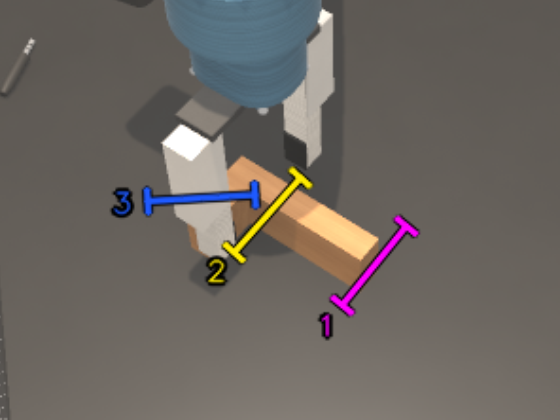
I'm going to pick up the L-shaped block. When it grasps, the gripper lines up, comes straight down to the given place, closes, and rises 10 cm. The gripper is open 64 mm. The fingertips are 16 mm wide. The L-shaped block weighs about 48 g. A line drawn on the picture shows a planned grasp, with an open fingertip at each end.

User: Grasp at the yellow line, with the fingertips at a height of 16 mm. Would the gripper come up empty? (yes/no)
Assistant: no
